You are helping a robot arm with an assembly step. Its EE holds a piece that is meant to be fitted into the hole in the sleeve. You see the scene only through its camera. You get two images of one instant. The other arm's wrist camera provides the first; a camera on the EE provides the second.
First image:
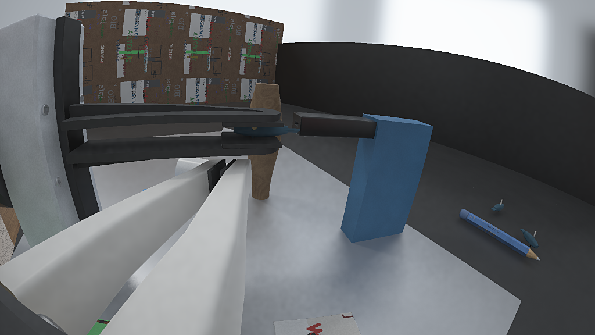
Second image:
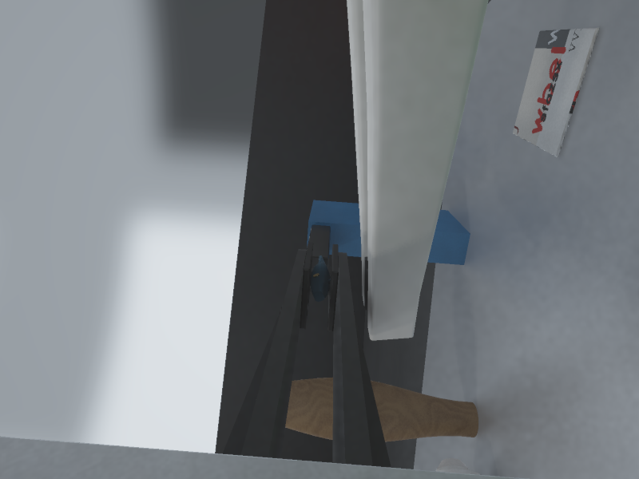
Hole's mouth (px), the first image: (296, 123)
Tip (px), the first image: (298, 130)
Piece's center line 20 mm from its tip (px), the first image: (259, 129)
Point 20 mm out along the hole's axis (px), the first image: (258, 122)
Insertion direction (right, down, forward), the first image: [0.95, -0.02, 0.31]
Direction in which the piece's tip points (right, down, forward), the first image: [0.95, -0.01, 0.31]
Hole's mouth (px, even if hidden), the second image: (316, 272)
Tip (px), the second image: (322, 260)
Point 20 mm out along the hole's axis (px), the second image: (313, 293)
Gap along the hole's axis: 0.2 mm
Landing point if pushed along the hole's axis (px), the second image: (322, 260)
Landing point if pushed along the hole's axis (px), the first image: (299, 130)
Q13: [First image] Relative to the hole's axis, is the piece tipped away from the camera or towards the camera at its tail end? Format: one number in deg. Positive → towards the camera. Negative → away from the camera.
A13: 0
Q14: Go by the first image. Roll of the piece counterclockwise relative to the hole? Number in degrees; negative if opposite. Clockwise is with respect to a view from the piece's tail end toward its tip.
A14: 25
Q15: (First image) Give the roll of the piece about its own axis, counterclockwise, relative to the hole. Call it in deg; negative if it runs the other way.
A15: 25
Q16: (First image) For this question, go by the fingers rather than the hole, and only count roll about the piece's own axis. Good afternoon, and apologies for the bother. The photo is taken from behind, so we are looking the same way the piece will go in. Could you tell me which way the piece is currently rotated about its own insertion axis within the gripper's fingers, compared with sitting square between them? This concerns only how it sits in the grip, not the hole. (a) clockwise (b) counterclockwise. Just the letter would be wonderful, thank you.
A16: b
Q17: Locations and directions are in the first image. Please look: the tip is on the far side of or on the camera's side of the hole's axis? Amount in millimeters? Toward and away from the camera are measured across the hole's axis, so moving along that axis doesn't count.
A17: 5.1 mm to the camera's side
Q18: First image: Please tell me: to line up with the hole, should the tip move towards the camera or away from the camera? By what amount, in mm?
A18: 5.1 mm away
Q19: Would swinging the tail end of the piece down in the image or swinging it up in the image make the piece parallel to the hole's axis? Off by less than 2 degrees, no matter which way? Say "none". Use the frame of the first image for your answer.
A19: none
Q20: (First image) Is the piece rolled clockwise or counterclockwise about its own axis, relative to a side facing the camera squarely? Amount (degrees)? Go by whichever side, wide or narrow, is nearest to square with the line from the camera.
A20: Hard to tell from this view: somewhere between 16 degrees clockwise and 29 degrees counterclockwise. A closer look or another angle would help.
